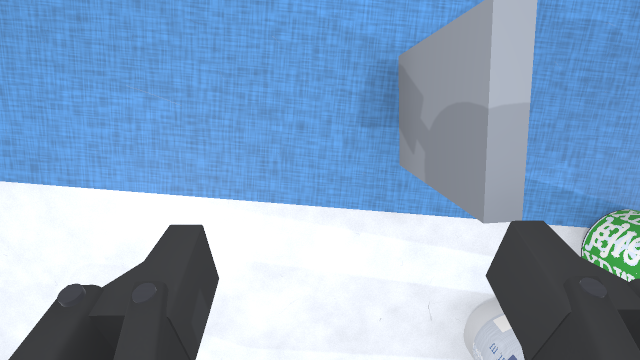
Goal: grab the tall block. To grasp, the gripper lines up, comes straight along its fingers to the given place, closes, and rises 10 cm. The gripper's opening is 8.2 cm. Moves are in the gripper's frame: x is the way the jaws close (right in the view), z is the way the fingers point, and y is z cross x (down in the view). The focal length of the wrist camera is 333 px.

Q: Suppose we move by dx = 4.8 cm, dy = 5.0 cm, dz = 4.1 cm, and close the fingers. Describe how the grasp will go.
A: The fingers miss it, and close on air.

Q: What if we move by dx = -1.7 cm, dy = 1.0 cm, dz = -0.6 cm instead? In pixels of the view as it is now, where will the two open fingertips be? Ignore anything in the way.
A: (154, 292) and (435, 288)

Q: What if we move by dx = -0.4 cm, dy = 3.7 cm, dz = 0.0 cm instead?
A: (220, 324) and (451, 321)

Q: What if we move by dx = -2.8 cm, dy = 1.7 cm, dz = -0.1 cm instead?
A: (132, 295) and (392, 292)

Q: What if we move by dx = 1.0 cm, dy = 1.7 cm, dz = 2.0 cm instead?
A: (261, 240) and (484, 238)

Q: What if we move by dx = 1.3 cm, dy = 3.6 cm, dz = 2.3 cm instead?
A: (277, 267) and (477, 264)

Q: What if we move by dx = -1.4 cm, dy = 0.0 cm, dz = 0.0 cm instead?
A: (164, 254) and (450, 251)

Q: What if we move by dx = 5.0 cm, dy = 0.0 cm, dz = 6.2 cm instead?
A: (361, 141) and (549, 139)
